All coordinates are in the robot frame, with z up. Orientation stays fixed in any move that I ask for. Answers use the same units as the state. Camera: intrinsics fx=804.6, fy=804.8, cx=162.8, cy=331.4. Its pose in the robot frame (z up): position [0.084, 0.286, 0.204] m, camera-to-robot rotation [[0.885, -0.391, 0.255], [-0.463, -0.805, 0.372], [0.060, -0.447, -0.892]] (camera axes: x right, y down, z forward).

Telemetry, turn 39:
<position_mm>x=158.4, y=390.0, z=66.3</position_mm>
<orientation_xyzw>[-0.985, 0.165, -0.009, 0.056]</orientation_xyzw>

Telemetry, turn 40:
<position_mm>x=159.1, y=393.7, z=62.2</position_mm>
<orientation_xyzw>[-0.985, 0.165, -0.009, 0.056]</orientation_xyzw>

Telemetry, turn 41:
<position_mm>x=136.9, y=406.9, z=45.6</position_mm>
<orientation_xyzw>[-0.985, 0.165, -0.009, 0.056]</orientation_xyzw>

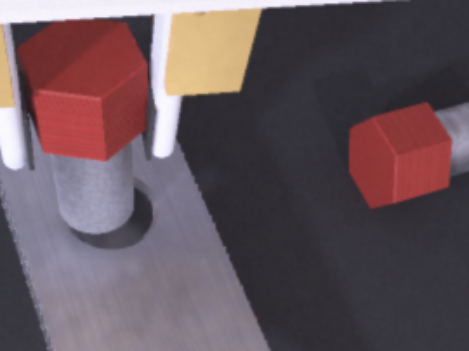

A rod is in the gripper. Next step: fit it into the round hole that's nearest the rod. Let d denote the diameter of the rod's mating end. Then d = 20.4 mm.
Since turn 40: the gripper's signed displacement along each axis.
x=-22.2, y=13.2, z=-16.6
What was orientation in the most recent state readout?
[-0.985, 0.165, -0.009, 0.056]
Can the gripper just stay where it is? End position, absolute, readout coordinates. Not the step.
x=136.9, y=406.9, z=45.6
